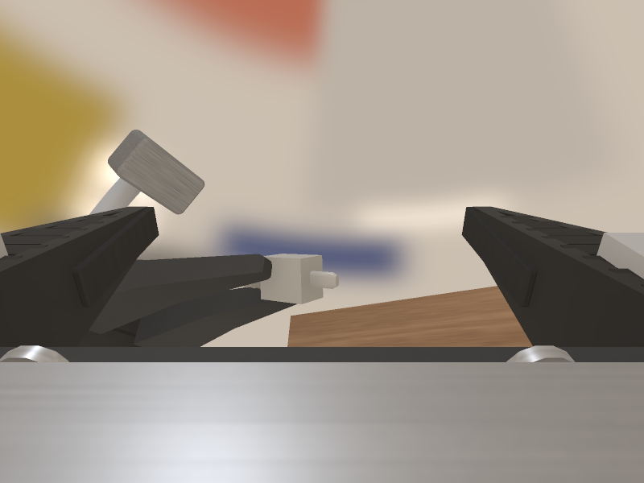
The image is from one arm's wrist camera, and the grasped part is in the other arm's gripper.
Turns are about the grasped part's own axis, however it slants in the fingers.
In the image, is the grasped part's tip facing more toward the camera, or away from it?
toward

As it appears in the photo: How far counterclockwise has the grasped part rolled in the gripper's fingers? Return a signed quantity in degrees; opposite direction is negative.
30

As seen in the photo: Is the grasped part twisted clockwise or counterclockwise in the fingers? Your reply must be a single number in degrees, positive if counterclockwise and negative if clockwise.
30

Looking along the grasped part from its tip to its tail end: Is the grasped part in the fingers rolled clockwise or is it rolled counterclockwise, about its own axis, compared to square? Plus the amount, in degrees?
counterclockwise, 30 deg
